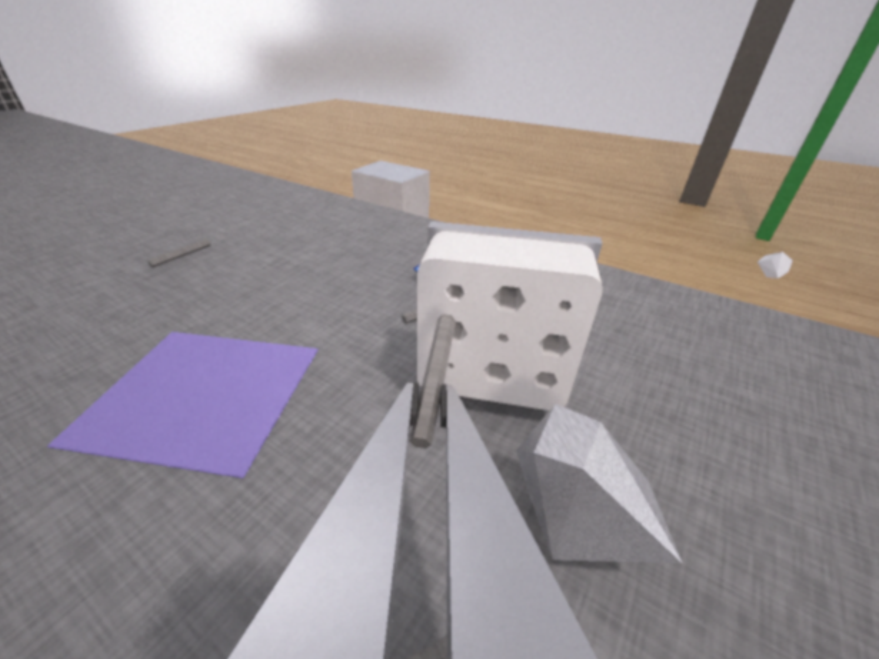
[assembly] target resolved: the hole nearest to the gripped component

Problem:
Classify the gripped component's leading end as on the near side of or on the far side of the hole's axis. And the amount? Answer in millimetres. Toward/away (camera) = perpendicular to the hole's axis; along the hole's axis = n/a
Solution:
0.0 mm

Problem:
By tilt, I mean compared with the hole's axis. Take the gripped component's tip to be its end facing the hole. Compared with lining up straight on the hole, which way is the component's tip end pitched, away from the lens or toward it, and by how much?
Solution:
Toward the lens, 10°

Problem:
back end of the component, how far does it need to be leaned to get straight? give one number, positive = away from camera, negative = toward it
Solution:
-10°

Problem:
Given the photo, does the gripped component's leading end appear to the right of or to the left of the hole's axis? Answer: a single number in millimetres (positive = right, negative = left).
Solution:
-0.1

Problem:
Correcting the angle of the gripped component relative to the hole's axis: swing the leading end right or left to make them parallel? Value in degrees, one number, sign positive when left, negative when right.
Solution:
-3

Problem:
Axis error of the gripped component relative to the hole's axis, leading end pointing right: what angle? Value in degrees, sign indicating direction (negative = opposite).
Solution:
-3

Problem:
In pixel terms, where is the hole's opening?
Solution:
(455, 292)

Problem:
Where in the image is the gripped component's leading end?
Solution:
(446, 319)

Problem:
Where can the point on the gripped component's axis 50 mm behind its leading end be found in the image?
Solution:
(422, 434)

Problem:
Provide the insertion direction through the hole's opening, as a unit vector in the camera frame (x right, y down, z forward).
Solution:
[0.21, -0.59, 0.78]

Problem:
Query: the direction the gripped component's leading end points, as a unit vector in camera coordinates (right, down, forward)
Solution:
[0.19, -0.73, 0.66]

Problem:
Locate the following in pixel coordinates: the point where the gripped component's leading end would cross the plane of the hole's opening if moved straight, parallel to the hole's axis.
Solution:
(454, 292)
